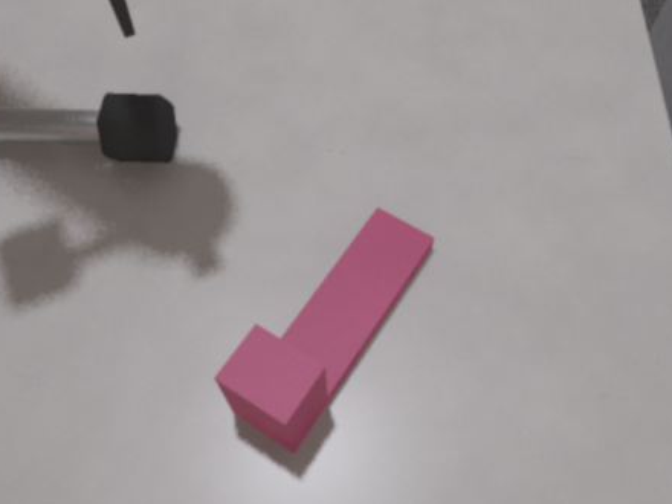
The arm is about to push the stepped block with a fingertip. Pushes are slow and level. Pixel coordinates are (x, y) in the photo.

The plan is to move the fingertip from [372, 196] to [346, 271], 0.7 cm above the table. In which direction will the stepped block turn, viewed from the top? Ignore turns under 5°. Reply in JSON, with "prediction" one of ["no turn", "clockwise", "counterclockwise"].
{"prediction": "clockwise"}
